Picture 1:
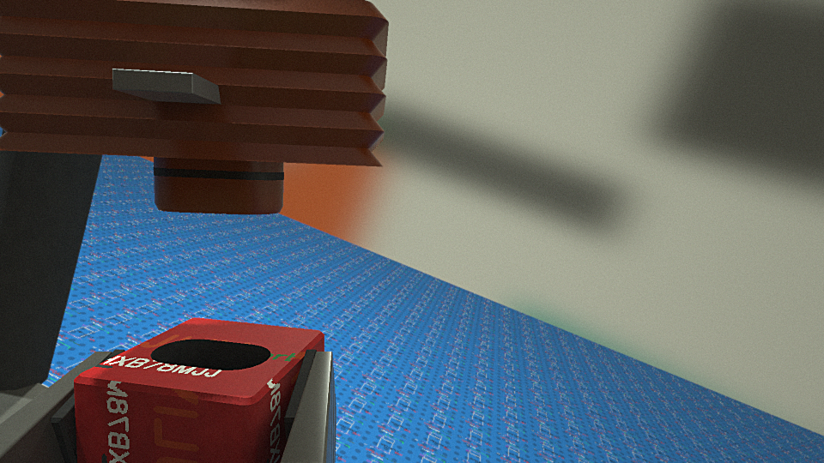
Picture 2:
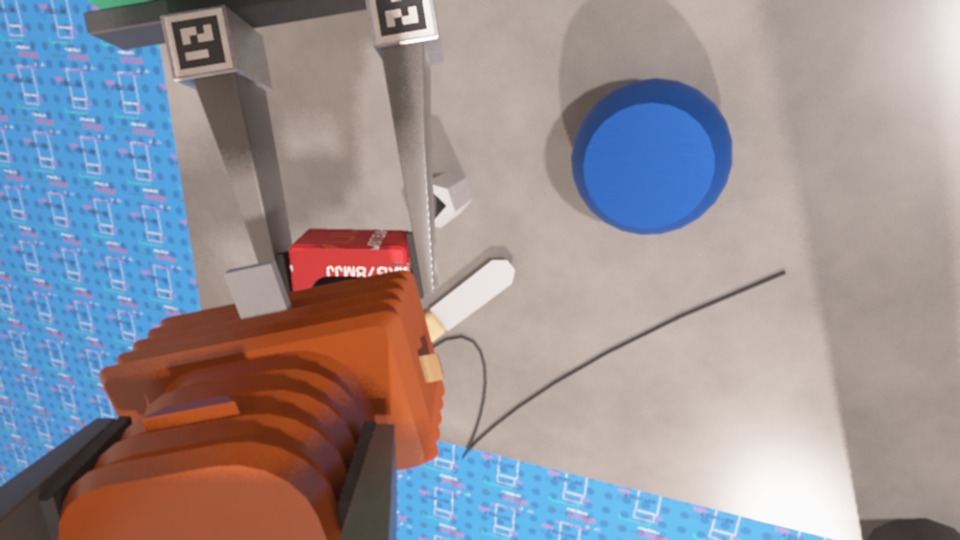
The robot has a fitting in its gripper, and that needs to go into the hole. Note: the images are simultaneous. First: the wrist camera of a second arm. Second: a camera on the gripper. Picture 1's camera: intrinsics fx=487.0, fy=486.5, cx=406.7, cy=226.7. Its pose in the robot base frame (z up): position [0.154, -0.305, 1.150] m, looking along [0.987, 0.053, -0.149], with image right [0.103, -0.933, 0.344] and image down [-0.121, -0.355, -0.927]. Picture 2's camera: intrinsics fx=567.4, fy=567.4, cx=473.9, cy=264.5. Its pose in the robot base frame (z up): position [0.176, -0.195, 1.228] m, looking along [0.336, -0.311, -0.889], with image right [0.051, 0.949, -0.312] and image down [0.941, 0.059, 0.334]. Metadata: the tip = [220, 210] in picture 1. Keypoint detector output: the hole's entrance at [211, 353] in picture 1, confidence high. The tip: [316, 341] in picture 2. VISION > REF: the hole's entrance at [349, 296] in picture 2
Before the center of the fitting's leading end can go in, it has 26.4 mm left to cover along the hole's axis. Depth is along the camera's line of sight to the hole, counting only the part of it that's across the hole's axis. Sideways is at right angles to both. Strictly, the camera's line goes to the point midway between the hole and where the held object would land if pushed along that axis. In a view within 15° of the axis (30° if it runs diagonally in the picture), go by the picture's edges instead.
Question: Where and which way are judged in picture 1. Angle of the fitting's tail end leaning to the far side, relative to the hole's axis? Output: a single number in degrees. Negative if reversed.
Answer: 0

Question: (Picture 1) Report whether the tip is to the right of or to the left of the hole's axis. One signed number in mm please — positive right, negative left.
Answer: 2

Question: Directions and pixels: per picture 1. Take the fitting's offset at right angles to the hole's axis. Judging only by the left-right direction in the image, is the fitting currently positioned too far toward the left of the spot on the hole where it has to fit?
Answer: No

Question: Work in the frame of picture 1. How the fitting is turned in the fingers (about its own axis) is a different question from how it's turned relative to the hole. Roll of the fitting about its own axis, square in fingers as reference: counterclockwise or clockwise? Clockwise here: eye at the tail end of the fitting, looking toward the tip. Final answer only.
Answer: Counterclockwise

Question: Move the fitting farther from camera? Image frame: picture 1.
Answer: Yes

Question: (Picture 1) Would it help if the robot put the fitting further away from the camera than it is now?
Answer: Yes

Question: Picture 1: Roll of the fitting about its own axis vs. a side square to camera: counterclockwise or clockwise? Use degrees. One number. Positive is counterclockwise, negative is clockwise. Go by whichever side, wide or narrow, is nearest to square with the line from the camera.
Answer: -17

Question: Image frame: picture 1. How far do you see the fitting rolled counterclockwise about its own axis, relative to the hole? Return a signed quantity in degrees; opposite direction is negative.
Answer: 13

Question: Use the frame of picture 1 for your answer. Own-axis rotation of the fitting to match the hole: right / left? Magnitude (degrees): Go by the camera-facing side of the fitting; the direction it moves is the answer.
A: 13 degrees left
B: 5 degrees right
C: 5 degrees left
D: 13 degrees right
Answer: A

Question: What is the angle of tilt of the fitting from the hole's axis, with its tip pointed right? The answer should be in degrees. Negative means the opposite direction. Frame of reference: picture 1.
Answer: 0
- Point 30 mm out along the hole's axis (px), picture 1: [210, 189]
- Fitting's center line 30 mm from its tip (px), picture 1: [219, 31]
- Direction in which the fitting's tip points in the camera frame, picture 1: [-0.04, 0.99, 0.13]
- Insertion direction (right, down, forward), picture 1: [-0.04, 0.99, 0.13]
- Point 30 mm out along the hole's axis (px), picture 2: [320, 348]
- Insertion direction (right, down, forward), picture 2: [0.01, -0.34, 0.94]
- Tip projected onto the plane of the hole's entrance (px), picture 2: [342, 296]
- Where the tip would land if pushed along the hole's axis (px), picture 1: [221, 354]

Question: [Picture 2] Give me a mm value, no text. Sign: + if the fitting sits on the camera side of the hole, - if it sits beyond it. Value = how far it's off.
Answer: -1

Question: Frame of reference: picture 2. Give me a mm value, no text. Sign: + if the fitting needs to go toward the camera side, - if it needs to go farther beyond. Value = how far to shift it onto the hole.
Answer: 1
